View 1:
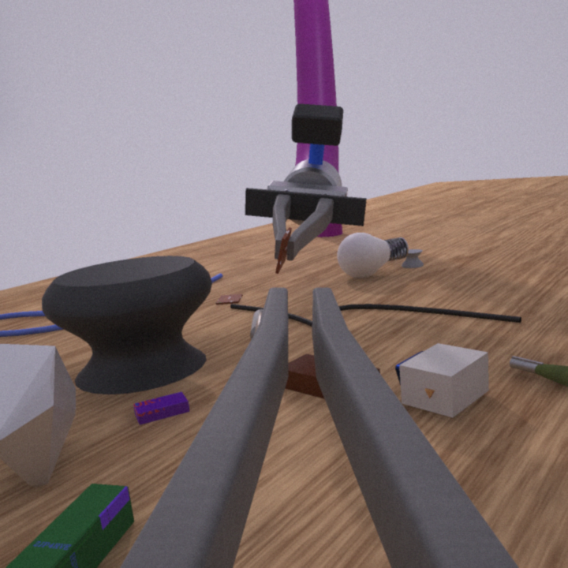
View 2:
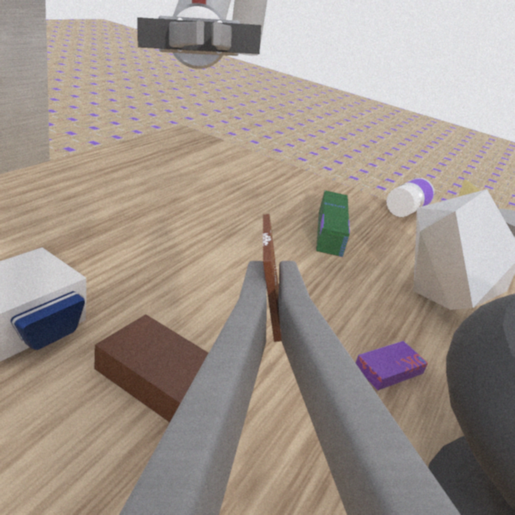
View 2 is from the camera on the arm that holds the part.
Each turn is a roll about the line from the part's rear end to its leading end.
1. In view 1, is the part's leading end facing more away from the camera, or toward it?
toward
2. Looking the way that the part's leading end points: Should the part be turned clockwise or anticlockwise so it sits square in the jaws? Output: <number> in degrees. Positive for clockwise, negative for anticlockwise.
+7
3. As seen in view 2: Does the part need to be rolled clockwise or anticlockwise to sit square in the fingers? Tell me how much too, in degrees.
7° clockwise
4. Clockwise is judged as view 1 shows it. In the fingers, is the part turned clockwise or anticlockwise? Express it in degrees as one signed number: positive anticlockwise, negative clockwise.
-7
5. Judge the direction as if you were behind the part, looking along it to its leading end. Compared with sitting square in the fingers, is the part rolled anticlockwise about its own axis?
yes
